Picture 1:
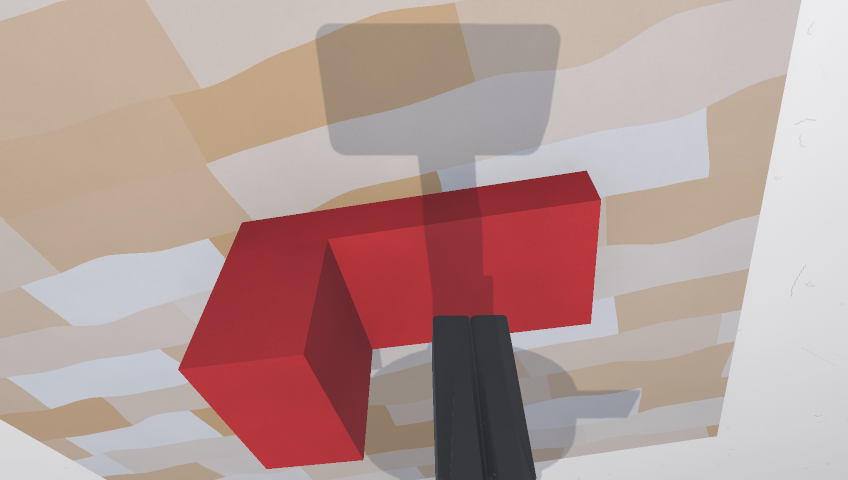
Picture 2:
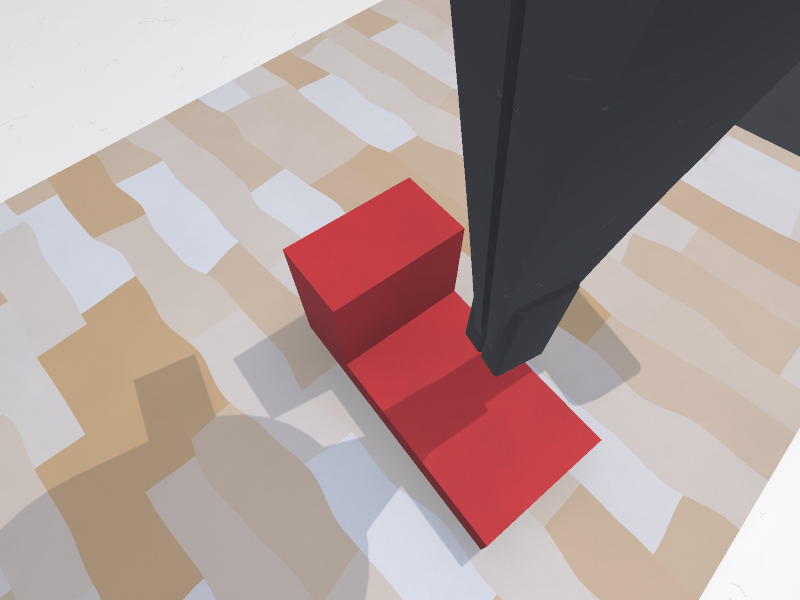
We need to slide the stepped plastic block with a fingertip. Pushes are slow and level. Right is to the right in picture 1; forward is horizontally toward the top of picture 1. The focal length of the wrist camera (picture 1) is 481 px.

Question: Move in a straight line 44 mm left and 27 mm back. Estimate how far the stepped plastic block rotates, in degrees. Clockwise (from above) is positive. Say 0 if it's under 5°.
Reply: 0

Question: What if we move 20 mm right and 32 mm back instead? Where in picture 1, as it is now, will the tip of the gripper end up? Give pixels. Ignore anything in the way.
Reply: (529, 402)

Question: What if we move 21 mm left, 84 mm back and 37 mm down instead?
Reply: (399, 390)
